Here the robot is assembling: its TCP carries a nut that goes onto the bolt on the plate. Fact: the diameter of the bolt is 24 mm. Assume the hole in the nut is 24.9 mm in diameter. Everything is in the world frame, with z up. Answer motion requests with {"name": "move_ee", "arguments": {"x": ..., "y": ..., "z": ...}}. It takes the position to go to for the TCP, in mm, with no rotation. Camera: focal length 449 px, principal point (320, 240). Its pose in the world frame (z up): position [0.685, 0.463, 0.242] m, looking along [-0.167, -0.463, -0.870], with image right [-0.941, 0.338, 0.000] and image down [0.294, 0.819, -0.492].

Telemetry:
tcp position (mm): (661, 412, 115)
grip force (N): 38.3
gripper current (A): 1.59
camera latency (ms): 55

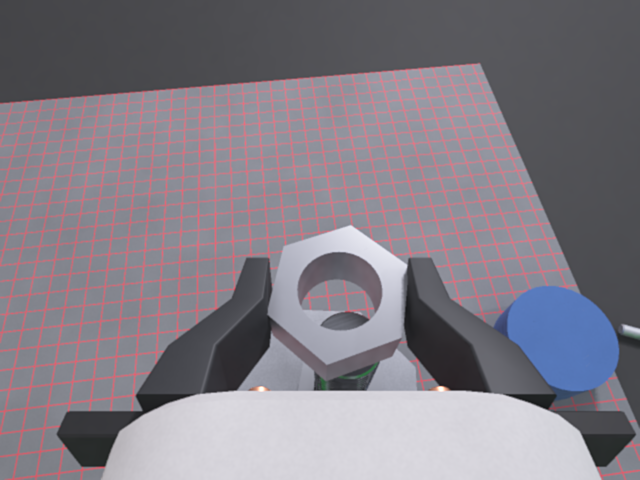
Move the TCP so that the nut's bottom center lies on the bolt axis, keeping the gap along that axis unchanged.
{"name": "move_ee", "arguments": {"x": 660, "y": 421, "z": 115}}
